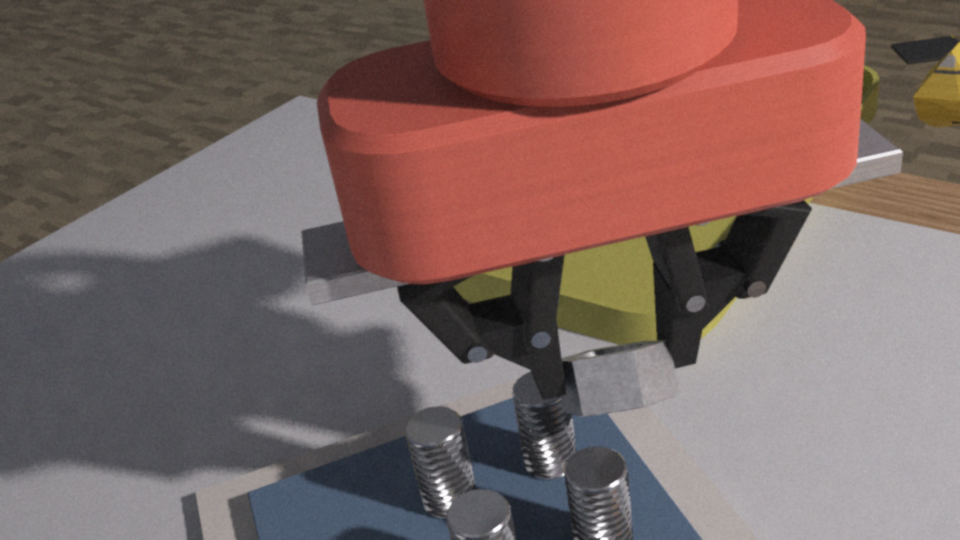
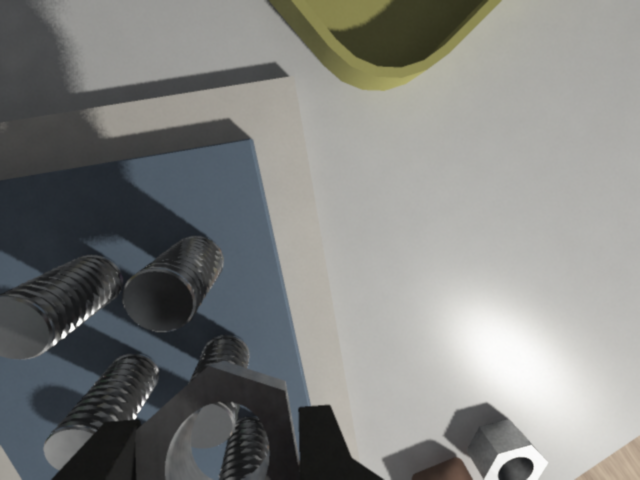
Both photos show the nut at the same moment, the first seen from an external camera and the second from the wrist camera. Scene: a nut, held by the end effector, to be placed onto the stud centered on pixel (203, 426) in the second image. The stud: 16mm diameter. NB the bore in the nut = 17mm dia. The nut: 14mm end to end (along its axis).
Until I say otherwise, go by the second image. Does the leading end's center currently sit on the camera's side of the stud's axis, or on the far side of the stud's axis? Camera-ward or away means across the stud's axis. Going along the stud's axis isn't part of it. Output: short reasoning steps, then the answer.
The second image: leading end at (232, 433), stud at (203, 426)
The first image: leading end at (620, 404), stud at (595, 466)
Let g be the gap along the axis, d the offset away from the second image's camera, and s the offset to the right in the second image
s ≈ 7.0 mm
In the second image it looks 0.3 mm out along the axis: 0.75 g + 0.66 d - 0.03 s = 0.3
In the first image it looks 14.7 mm out along the axis: 0.71 g - 0.7 d - 0.07 s = 14.7
Solving: g = 10.4 mm, d = -11.1 mm
So: Camera's side

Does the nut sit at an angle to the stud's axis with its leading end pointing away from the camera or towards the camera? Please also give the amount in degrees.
33° away
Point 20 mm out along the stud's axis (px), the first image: (588, 405)
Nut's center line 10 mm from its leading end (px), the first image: (613, 364)
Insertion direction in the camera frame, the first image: [0.14, 0.83, 0.54]
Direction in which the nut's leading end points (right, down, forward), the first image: [0.19, 0.98, -0.02]
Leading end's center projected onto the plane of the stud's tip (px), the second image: (240, 395)
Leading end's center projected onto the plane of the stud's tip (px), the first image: (623, 435)

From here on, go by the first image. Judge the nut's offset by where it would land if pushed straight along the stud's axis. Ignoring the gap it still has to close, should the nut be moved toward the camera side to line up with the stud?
Yes
